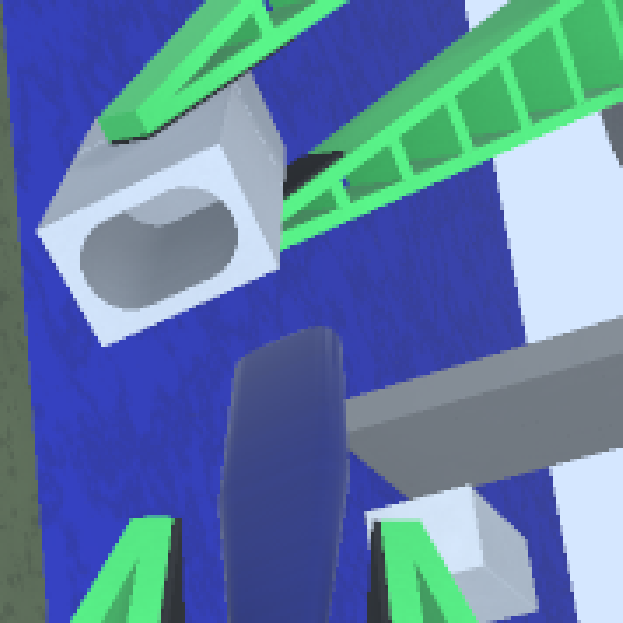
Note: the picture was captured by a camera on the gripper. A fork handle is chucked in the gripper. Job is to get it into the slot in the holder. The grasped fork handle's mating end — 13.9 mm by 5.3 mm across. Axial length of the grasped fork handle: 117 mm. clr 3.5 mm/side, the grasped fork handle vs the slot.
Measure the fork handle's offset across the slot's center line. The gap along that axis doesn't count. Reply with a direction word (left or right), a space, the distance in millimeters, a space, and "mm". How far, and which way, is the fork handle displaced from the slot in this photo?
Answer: right 18 mm

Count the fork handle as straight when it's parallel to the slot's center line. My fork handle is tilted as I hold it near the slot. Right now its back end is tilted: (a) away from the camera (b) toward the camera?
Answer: b

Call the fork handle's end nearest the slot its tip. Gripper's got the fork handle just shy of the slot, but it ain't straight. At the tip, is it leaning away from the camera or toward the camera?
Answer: Away

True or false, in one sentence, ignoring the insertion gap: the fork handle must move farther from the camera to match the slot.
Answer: False, it must not move farther from the camera.

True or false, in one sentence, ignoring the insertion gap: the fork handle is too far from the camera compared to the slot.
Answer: True, it is too far from the camera.
